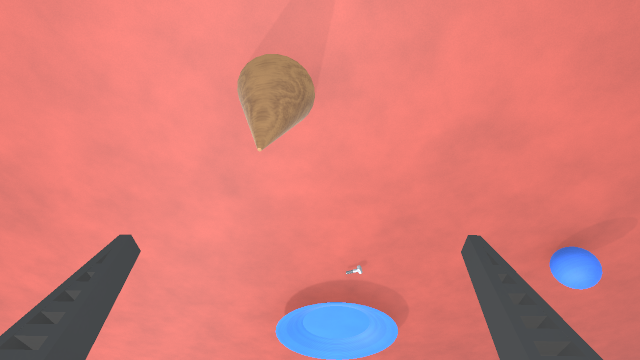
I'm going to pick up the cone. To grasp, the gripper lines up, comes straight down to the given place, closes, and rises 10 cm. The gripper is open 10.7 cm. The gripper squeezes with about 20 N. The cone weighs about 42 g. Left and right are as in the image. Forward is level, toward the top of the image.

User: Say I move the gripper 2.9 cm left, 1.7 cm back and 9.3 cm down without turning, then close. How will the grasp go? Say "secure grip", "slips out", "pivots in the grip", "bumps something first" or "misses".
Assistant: secure grip

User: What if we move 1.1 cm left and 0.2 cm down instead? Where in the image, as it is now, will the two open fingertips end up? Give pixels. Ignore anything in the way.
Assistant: (106, 236) and (428, 237)

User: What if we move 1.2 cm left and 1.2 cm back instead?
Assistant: (115, 264) and (419, 266)

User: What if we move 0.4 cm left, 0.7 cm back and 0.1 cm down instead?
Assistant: (134, 251) and (446, 252)

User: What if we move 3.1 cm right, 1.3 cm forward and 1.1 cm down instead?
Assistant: (231, 193) and (562, 192)
